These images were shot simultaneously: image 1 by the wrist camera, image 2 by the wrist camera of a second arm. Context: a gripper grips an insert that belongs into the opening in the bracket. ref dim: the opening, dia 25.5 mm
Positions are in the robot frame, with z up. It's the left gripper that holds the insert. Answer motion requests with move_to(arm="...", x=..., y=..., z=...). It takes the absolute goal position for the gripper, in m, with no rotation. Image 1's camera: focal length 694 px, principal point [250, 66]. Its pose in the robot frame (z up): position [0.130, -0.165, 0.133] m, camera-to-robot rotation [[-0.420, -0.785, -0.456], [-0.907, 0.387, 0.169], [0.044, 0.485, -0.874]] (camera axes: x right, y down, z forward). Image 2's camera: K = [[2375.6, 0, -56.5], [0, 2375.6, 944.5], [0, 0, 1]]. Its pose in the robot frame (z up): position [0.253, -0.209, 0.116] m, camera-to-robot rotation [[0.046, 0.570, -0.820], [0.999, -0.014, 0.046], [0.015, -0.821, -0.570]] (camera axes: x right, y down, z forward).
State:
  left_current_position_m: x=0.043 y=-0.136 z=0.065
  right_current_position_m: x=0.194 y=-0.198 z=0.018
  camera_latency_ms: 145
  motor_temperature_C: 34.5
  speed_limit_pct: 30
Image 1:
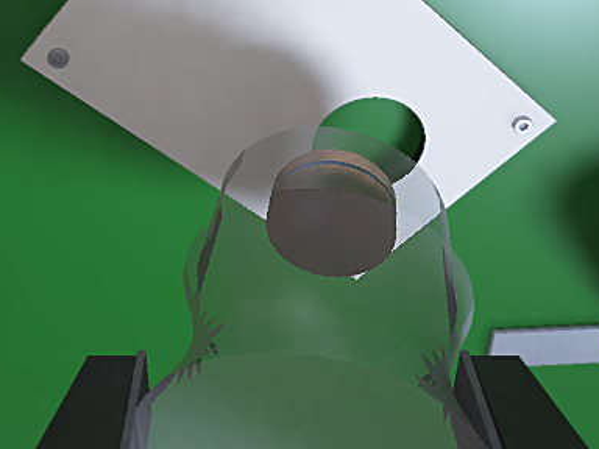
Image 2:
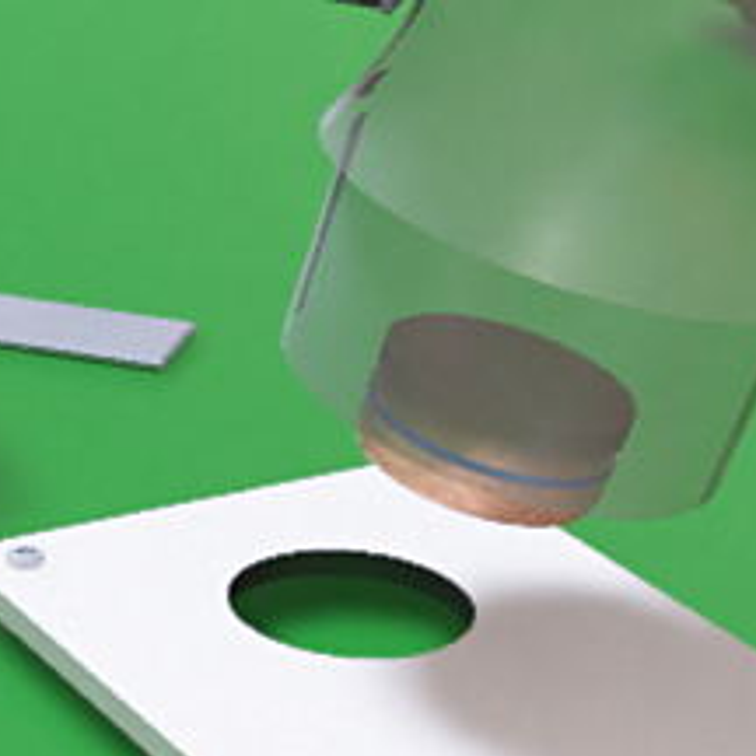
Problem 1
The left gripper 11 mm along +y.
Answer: move_to(arm="left", x=0.043, y=-0.125, z=0.065)
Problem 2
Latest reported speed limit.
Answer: 30%
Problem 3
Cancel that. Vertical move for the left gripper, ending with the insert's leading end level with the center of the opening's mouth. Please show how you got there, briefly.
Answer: Now at x=0.043 y=-0.136 z=0.065
Move by x=0.000 y=0.000 z=-0.017
x: 0.043 + 0.000 = 0.043
y: -0.136 + 0.000 = -0.136
z: 0.065 - 0.017 = 0.048
Final answer: move_to(arm="left", x=0.043, y=-0.136, z=0.048)
